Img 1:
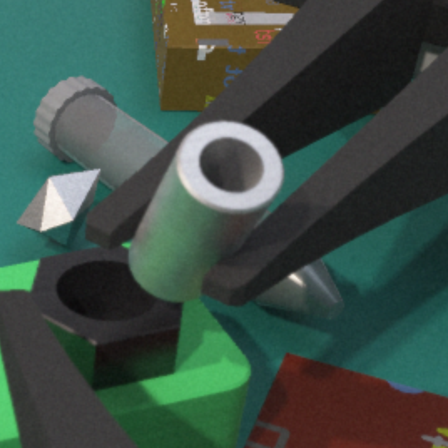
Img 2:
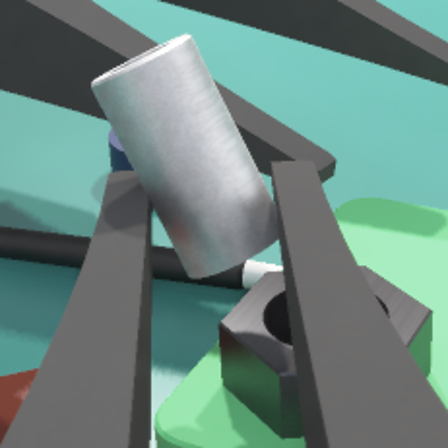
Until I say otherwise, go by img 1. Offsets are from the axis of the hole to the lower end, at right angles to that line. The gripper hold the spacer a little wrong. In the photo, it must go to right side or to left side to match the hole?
Left side

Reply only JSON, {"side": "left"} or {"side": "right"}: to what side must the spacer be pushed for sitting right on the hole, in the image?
{"side": "left"}

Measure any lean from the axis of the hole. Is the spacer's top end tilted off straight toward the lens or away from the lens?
Toward the lens, 26 degrees.

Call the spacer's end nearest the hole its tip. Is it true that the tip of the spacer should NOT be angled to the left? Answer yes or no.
yes

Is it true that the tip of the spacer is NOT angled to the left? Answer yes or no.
no

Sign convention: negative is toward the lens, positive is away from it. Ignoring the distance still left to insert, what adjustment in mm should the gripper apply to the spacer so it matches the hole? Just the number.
7

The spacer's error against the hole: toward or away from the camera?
Toward

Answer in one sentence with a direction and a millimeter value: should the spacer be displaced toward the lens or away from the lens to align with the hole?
It should be displaced 7 mm away from the lens.
